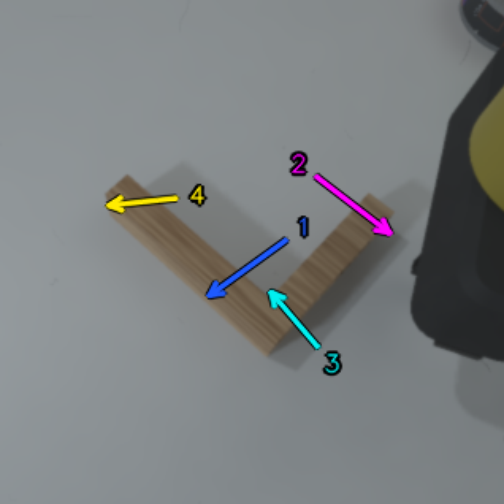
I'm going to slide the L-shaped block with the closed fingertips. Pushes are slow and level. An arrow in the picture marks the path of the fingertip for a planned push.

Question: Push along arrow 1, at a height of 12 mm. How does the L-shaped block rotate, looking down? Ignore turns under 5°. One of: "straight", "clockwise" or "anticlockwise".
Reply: straight

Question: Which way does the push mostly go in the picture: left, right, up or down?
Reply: left

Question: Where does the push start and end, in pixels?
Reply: From (285, 240) to (209, 295)
